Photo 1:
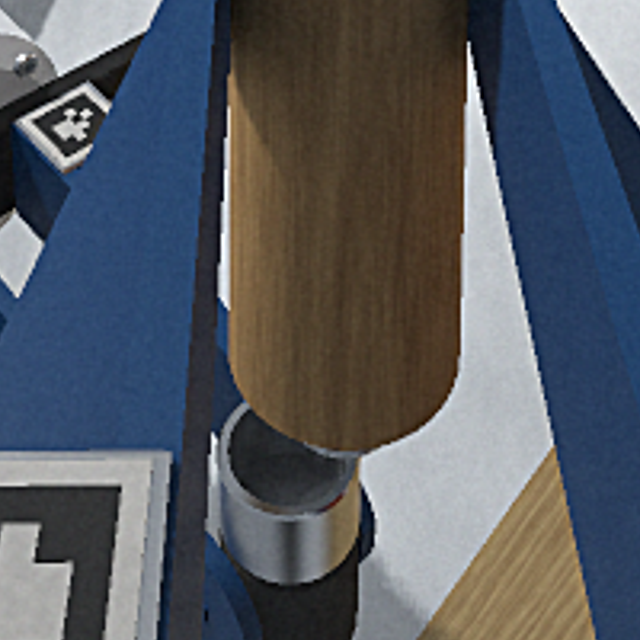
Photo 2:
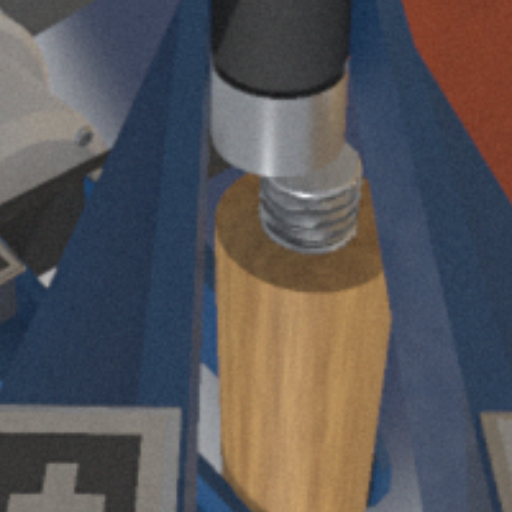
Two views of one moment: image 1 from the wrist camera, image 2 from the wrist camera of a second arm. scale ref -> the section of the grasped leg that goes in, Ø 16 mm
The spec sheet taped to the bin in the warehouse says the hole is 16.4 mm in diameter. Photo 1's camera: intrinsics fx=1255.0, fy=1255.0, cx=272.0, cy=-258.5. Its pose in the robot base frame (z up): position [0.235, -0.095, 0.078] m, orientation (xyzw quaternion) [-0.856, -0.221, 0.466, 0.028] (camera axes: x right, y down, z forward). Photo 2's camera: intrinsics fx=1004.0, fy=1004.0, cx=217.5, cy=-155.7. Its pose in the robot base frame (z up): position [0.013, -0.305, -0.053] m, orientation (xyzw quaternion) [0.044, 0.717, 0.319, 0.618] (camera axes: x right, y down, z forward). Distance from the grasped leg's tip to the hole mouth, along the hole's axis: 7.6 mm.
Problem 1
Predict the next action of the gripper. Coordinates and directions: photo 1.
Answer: Move the grasped leg 7 mm to the left and 1 mm toward the viewer. Then slide it straight in.
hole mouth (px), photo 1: (288, 448)
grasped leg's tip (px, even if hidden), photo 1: (342, 406)
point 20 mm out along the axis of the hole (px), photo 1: (287, 341)
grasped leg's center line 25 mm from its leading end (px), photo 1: (344, 269)
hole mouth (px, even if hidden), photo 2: (277, 136)
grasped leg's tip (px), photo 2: (311, 159)
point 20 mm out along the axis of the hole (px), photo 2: (275, 244)
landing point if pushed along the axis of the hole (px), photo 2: (313, 117)
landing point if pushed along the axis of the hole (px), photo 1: (342, 446)
